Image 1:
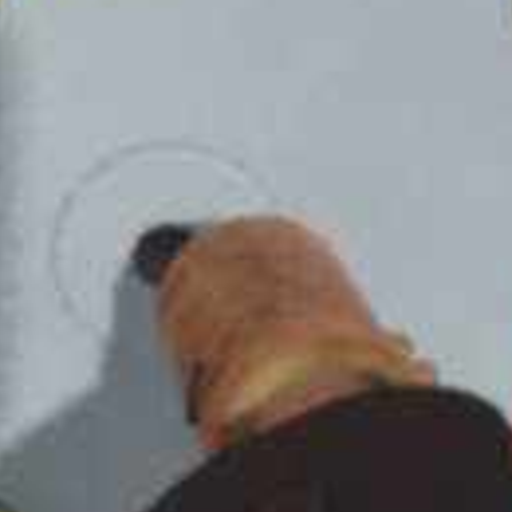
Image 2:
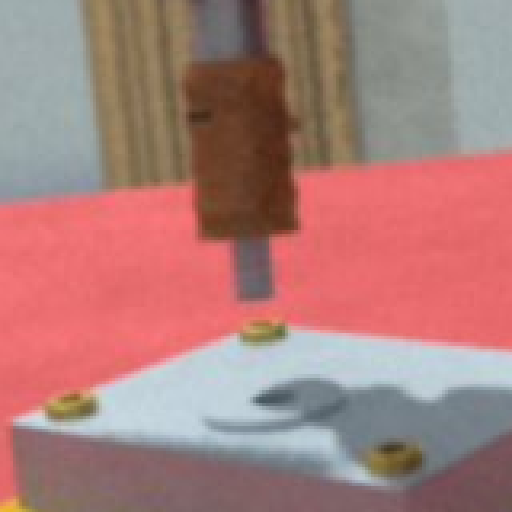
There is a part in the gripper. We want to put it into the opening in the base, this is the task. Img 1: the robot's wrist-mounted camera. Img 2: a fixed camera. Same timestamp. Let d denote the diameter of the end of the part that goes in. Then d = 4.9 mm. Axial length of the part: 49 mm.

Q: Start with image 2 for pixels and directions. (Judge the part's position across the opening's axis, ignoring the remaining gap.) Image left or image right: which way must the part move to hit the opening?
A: Image right

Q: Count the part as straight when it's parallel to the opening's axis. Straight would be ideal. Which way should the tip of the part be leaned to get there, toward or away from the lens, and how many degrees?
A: Away from the lens, 9°

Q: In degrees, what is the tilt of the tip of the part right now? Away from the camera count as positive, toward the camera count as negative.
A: -9°

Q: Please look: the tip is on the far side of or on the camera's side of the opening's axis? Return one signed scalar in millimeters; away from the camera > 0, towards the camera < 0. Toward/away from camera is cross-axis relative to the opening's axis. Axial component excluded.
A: 5.9

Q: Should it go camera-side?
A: Yes.
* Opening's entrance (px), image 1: x=168, y=257
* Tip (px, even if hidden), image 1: x=233, y=268
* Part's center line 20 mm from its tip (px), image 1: x=289, y=380
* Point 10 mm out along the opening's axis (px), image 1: x=170, y=315
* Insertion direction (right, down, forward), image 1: [0.02, -0.42, 0.91]
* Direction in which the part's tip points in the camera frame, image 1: [-0.11, -0.35, 0.93]
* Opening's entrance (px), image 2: x=274, y=398
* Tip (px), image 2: x=255, y=299
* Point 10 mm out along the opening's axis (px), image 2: x=264, y=318
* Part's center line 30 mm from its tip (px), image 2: x=231, y=57
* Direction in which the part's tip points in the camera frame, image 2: [0.10, 1.00, 0.01]
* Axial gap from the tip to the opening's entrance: 11.0 mm
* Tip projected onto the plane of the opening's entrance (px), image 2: x=265, y=385
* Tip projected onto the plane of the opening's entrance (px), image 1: x=227, y=206
